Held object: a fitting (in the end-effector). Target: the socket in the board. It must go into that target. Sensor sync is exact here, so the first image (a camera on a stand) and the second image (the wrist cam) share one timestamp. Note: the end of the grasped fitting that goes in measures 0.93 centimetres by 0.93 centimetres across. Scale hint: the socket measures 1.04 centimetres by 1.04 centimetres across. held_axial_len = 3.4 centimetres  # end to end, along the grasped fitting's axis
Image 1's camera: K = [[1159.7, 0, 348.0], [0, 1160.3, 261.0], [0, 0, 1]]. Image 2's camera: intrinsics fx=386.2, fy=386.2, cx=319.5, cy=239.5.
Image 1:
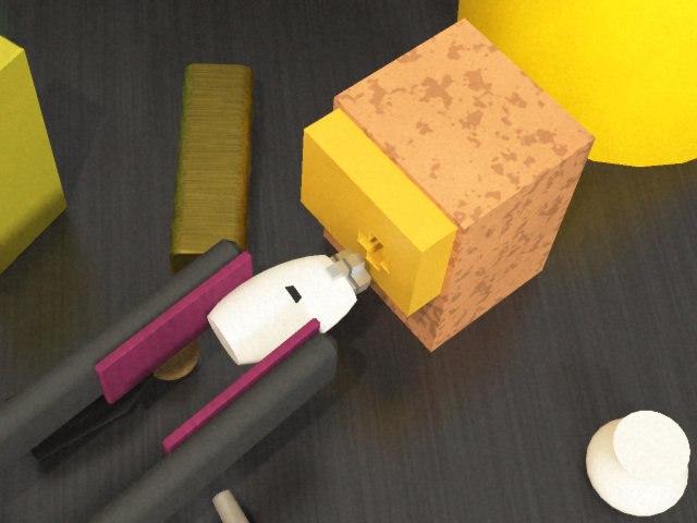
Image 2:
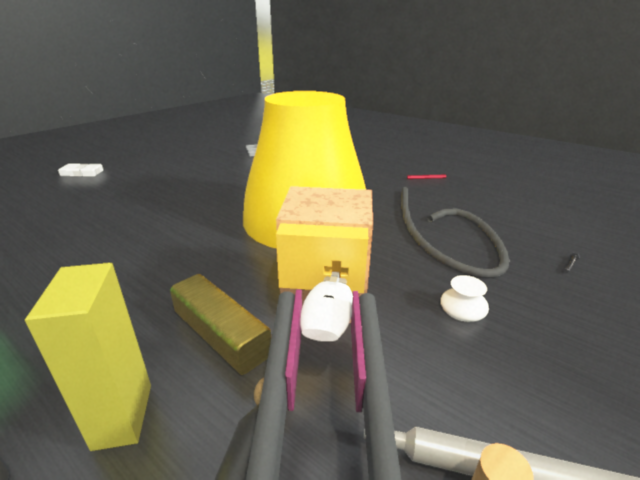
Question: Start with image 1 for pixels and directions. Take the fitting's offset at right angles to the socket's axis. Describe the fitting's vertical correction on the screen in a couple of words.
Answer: Move it up
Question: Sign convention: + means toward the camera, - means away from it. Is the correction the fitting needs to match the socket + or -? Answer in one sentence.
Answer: The correction is +.
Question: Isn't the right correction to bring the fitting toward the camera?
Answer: Yes
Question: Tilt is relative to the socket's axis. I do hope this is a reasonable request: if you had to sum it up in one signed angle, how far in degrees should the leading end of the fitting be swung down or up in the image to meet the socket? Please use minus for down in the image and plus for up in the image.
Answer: +6°
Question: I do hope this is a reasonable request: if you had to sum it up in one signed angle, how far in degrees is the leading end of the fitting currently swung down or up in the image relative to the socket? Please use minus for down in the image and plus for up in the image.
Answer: -6°
